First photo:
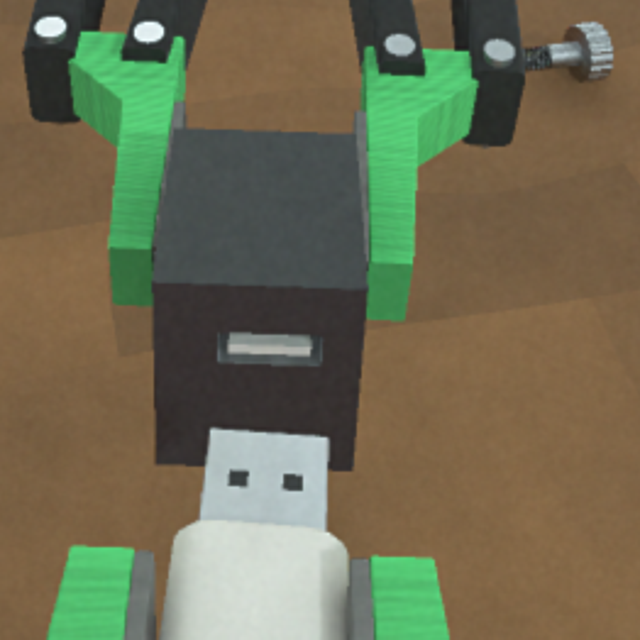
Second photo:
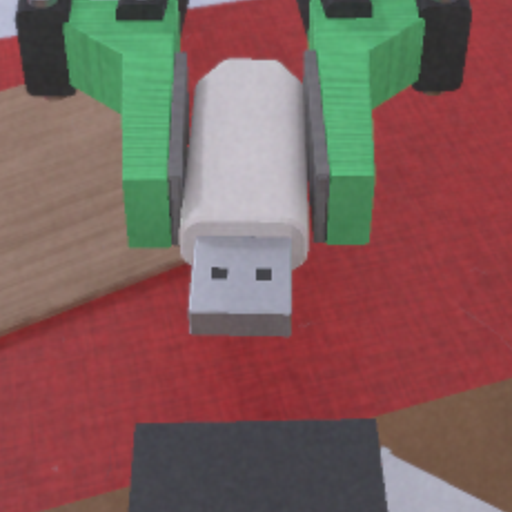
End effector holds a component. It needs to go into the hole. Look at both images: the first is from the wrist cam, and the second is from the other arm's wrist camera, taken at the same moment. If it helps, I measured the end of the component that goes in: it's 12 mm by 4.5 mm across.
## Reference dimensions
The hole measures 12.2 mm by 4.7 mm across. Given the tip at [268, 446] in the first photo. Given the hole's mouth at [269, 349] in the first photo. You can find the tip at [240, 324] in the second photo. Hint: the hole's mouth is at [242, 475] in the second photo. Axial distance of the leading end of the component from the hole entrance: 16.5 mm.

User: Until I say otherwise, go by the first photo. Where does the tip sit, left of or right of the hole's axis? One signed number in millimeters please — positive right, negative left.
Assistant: 0

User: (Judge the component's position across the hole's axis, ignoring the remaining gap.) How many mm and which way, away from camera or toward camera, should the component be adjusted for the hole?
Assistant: 4 mm away from the camera.

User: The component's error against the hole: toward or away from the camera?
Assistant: Toward

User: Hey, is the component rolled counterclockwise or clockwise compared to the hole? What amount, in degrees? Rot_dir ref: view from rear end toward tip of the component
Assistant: 0 degrees

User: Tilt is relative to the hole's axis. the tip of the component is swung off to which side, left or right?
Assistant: right

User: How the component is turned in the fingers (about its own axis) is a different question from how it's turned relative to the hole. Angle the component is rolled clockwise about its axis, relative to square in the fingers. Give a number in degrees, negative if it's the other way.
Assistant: 0
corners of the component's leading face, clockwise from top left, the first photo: [210, 426], [328, 435], [326, 466], [210, 457]
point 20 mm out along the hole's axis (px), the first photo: [266, 503]
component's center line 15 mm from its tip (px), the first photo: [258, 587]
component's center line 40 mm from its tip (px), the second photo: [250, 103]
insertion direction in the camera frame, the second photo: [0.03, 0.60, -0.80]
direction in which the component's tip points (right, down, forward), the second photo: [-0.02, 0.59, -0.80]
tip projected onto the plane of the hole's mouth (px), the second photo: [242, 453]
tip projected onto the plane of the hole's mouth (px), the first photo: [271, 323]
